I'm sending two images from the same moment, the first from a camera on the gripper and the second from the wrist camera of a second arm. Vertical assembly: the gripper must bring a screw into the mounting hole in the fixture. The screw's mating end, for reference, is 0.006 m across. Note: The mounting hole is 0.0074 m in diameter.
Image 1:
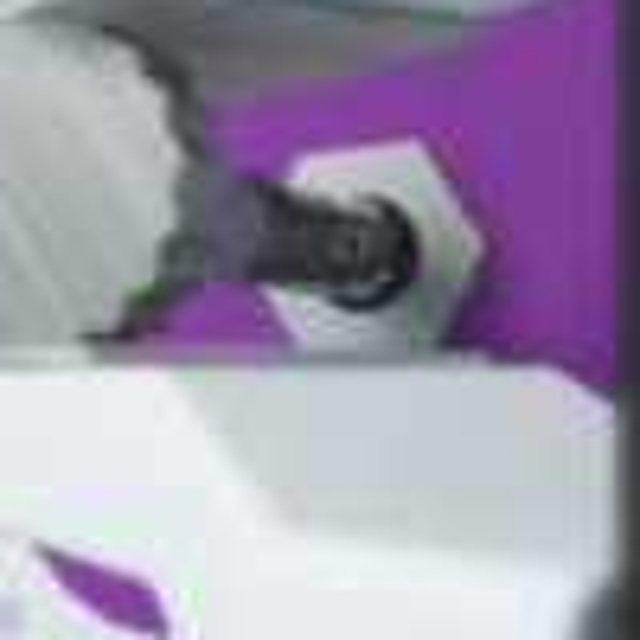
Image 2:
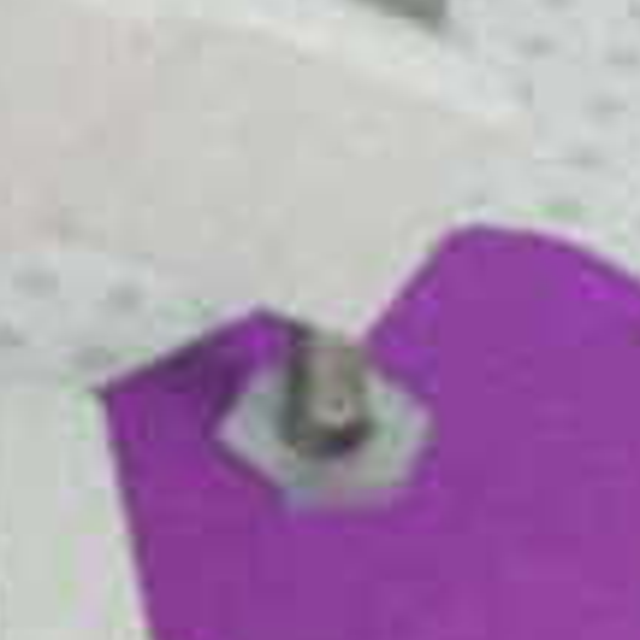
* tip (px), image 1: (351, 251)
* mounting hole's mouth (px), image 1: (362, 254)
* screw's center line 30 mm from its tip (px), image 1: (119, 205)
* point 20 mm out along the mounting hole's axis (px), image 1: (230, 229)
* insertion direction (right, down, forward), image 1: [0.53, 0.00, 0.85]
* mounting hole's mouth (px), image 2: (324, 425)
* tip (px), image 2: (323, 400)
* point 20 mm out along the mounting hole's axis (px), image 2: (331, 203)
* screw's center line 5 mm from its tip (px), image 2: (325, 346)
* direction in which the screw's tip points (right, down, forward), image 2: [0.05, 0.83, 0.56]
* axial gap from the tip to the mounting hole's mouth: 2.4 mm
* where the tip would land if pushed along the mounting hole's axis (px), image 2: (322, 426)
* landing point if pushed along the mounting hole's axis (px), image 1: (364, 253)
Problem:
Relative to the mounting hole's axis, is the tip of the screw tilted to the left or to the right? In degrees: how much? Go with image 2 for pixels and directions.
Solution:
left, 0.2 deg
